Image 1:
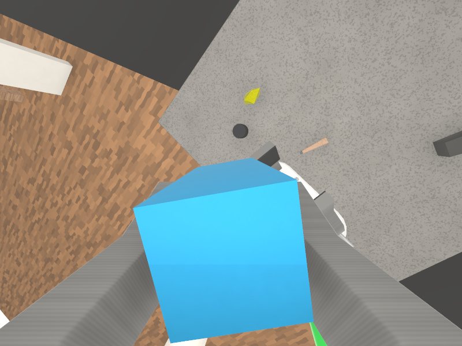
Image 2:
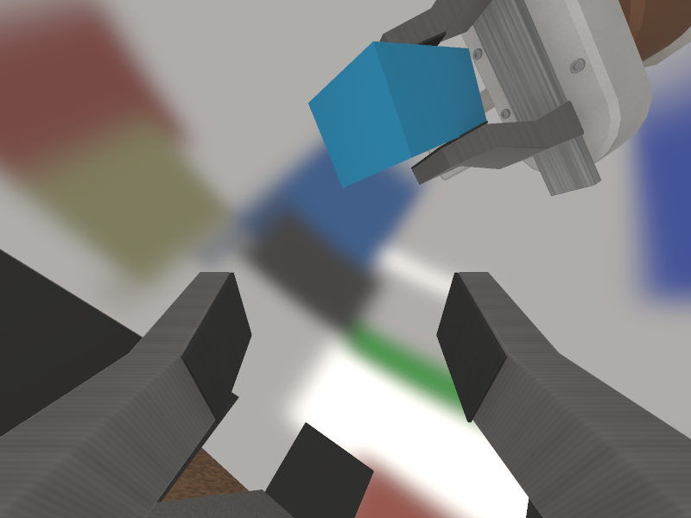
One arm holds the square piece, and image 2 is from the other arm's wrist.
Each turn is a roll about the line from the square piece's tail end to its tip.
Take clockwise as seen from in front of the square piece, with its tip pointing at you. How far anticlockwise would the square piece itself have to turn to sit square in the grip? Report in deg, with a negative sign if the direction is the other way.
10.0
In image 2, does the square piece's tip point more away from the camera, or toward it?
toward
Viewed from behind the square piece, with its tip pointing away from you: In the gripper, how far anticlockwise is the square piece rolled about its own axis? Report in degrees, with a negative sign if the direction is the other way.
10.0
